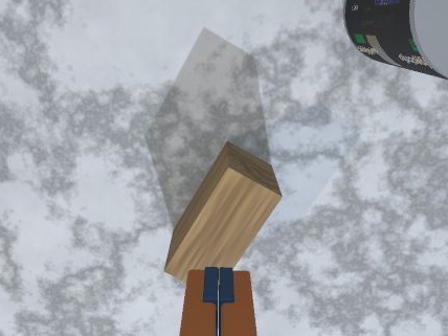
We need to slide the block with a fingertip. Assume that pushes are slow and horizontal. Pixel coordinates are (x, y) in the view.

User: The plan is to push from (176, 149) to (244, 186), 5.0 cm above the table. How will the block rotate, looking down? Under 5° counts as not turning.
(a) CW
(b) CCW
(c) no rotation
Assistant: a
